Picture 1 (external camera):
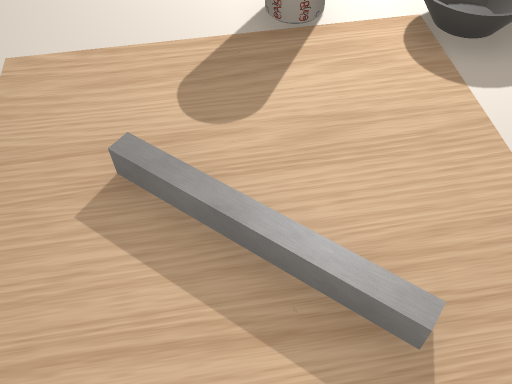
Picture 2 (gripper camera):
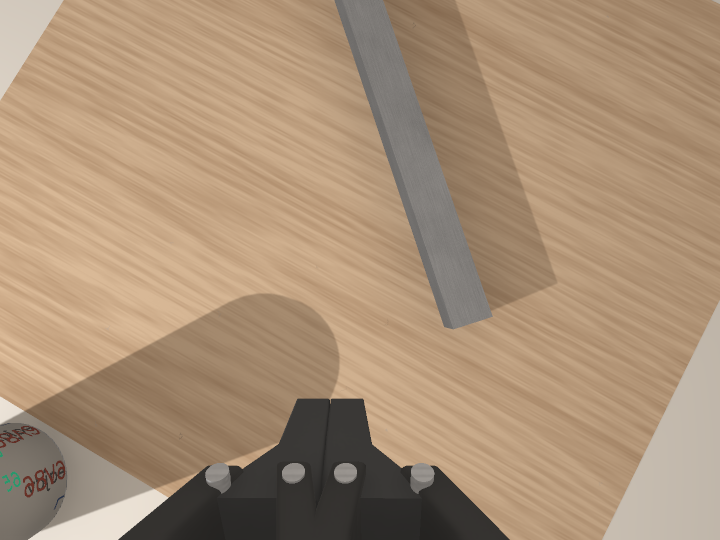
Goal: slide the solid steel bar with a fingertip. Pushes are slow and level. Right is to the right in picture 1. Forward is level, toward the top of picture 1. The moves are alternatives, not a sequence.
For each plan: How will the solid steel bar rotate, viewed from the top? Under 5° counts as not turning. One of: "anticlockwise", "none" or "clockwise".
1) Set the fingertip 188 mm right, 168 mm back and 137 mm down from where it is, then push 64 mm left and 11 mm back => clockwise
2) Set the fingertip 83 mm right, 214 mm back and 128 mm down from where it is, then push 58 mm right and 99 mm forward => anticlockwise
